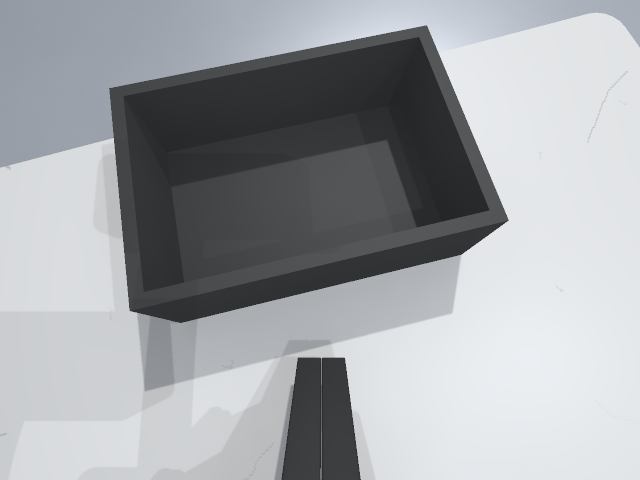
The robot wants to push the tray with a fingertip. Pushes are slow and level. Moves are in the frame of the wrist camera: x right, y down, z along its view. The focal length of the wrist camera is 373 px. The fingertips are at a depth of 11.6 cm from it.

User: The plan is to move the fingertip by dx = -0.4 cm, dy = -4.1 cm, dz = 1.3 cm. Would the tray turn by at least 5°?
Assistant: No.

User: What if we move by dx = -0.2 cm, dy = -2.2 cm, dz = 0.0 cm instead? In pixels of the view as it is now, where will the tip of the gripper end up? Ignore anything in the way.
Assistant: (316, 302)

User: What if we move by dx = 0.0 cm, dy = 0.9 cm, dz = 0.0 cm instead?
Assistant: (321, 402)

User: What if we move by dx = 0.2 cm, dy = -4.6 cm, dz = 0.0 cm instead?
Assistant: (329, 227)
